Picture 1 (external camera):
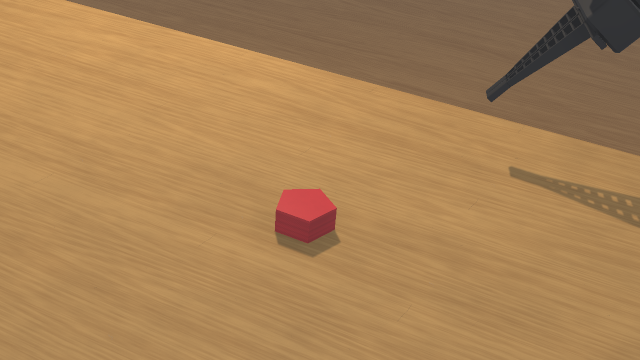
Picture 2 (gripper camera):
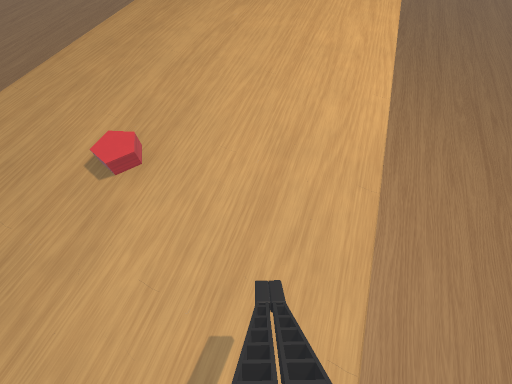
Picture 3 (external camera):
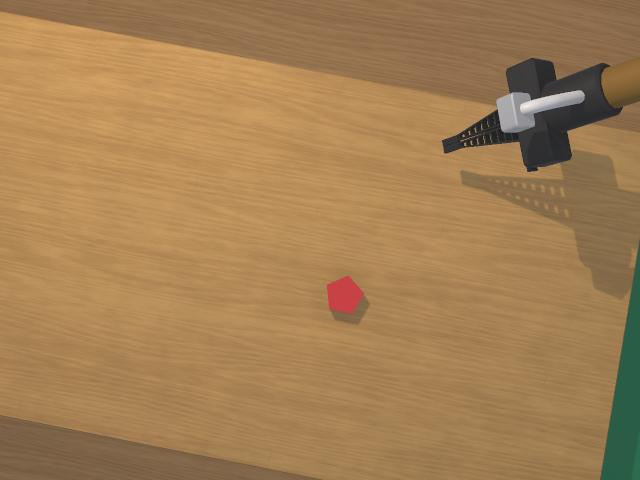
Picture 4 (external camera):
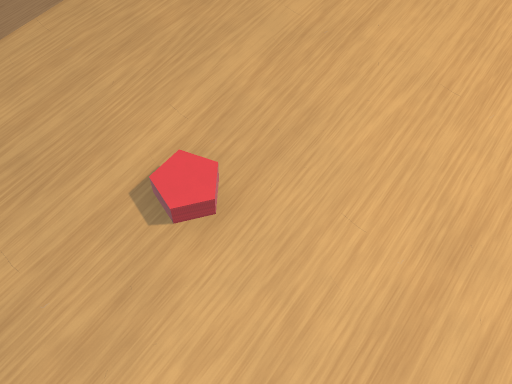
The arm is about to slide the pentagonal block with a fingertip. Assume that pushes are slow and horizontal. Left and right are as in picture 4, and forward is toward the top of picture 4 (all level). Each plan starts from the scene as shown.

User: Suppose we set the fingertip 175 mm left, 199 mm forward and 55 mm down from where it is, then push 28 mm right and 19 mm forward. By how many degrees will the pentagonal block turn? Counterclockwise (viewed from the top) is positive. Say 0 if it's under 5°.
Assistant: -13

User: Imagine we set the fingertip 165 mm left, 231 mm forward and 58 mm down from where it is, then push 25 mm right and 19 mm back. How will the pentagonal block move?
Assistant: It slides, and turns counterclockwise by about 30° (seen from above).
